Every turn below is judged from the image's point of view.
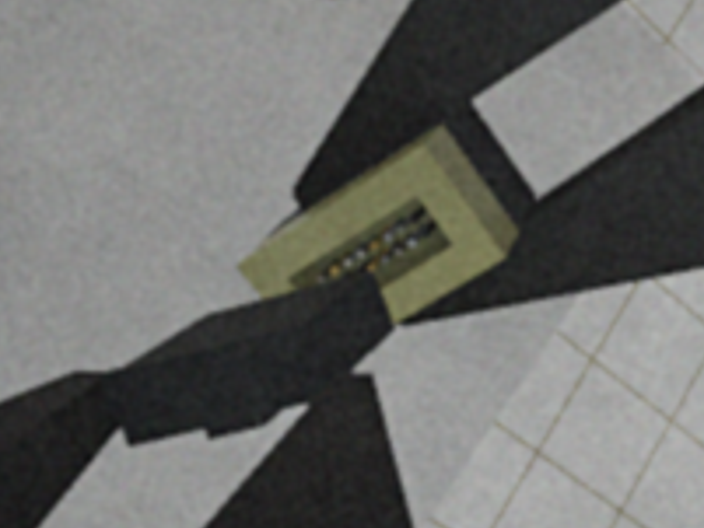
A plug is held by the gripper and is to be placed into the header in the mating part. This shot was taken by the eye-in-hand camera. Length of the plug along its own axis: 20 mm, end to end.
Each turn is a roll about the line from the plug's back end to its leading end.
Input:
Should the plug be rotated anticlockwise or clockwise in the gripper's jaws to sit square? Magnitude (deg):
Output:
15° clockwise
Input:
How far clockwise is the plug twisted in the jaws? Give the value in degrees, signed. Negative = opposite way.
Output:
-15
